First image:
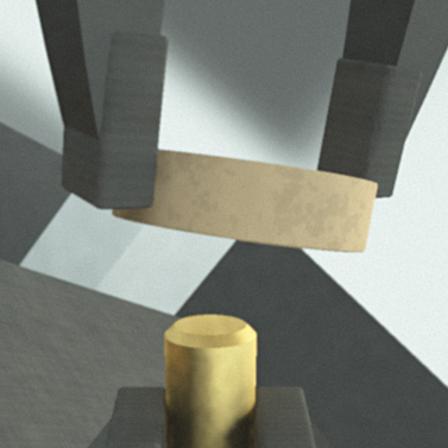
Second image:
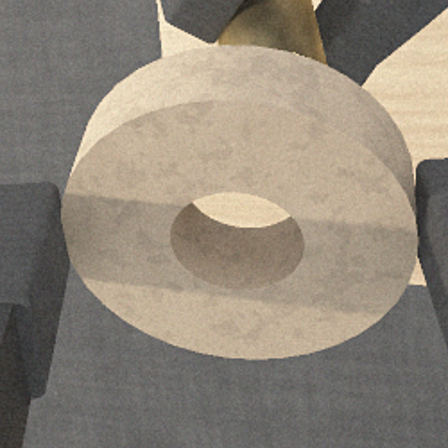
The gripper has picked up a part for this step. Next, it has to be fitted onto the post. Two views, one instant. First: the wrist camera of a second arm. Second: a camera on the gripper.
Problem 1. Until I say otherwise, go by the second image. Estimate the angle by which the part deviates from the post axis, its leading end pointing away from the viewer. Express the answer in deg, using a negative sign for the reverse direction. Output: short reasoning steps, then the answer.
Leading end at (245, 182)
10 mm back along its center line: (238, 228)
If it were straight, that would be at (250, 228)
The difference has a component of 1.3 px toward the viewer
At about 4.94 px/mm, that's 1.3 / 4.94 = 0.3 mm
Its tail end leans asin(0.3 / 10) = 2° that way, so its leading end points away from the viewer
Answer: 2
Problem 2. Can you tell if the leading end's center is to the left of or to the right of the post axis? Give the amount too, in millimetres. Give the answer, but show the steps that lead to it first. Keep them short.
Leading end at (245, 182), post at (279, 104)
Gap along the axis ≈ 18.2 mm
Pushed straight on, it lands at (237, 108)
Its miss has a component of 42.2 px to the left
Scale that way ≈ 5.97 px/mm
Offset = 42.2 / 5.97 = 7.1 mm
Answer: 7.1 mm left
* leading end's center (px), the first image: (238, 232)
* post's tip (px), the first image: (210, 324)
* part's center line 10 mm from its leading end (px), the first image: (245, 182)
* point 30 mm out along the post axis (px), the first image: (210, 173)
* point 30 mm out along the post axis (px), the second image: (300, 232)
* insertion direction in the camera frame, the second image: [-0.06, -0.59, 0.81]
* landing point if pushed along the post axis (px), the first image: (237, 318)
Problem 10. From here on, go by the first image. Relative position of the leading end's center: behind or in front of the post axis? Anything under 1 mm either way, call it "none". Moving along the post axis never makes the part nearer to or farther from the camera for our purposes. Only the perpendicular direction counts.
behind
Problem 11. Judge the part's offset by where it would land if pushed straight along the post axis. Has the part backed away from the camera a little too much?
Yes
